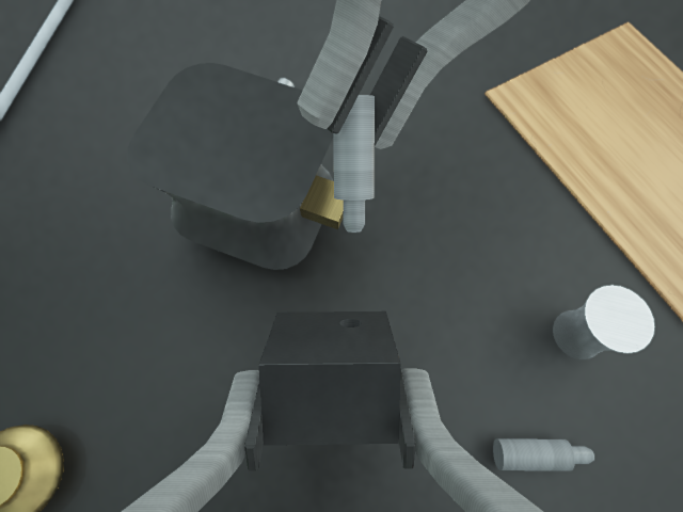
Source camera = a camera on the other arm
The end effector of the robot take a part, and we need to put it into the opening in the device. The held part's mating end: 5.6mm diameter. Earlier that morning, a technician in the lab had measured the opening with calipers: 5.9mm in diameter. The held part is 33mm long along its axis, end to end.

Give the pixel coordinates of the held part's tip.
[354, 230]
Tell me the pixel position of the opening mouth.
[350, 323]
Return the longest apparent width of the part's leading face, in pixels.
14 px
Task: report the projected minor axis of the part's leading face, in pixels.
3 px
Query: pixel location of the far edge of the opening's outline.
[350, 318]
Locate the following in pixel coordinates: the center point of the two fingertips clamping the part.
[344, 133]
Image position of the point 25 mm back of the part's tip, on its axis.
[353, 129]
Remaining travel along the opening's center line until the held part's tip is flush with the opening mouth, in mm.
25.8 mm
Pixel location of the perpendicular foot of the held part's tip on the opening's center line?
[350, 230]
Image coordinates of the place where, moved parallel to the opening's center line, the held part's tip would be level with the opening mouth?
[354, 324]
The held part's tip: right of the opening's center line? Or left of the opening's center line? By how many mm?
right, 1.0 mm
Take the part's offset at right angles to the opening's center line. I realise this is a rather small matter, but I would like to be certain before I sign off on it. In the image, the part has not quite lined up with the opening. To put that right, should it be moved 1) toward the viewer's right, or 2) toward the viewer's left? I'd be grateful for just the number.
2
